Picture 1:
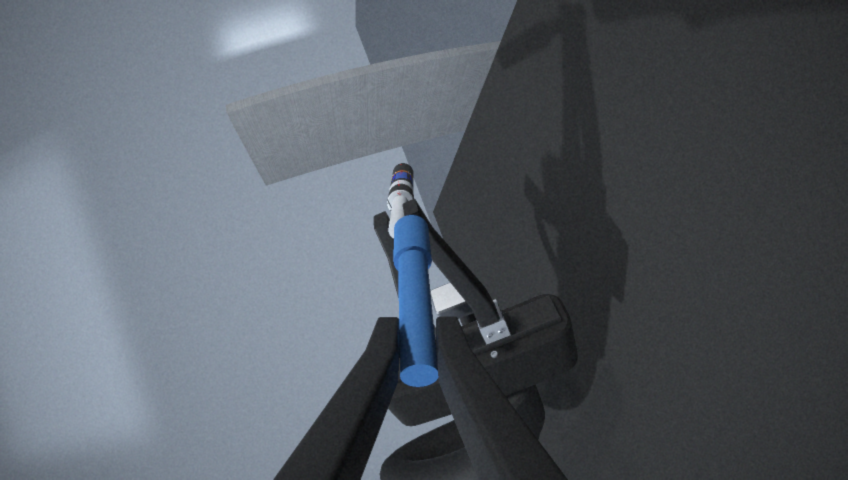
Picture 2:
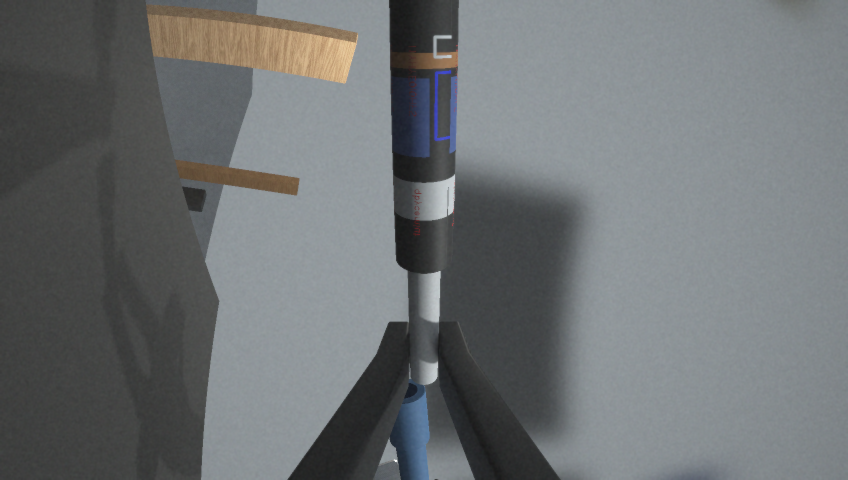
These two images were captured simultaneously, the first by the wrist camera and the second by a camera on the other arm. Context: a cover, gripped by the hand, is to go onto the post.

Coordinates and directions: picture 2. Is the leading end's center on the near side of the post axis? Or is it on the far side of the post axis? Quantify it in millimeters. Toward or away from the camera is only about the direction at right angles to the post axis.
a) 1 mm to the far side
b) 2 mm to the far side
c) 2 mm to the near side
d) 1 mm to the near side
b
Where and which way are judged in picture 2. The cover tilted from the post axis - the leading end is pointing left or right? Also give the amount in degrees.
4° left
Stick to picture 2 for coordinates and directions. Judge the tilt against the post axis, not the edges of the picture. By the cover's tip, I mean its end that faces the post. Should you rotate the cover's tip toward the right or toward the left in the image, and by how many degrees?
Toward the right, 4°
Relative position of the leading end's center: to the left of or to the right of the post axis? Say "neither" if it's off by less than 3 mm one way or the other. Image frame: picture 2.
Left
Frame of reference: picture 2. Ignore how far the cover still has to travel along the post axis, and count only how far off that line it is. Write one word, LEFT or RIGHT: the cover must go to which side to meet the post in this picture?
RIGHT
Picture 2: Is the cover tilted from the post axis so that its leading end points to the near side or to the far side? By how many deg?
14° to the far side
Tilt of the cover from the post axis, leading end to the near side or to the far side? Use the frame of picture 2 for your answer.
Far side
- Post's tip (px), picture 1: [398, 230]
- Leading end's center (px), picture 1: [411, 229]
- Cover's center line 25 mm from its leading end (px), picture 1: [412, 262]
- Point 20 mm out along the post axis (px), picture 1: [396, 245]
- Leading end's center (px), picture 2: [403, 390]
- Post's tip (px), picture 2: [423, 374]
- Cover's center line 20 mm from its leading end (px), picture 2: [408, 429]
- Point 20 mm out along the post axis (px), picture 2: [423, 408]
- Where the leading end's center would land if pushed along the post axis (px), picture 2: [402, 372]
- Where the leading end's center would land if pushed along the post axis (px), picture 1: [411, 222]
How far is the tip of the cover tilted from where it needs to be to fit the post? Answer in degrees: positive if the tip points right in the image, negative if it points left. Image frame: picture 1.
-2°
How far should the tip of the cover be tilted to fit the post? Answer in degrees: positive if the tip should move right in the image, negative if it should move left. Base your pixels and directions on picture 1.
+2°
